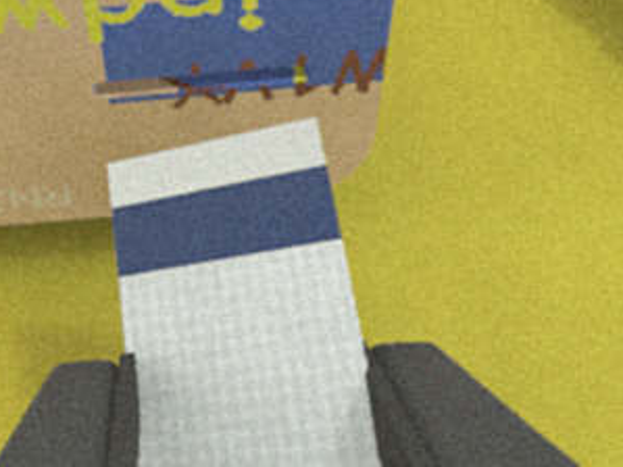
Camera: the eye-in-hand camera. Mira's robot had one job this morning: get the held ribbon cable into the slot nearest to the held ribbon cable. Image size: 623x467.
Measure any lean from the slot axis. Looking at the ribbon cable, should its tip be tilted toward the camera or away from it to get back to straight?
away
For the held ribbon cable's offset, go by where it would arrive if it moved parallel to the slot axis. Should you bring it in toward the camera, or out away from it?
Out away from it
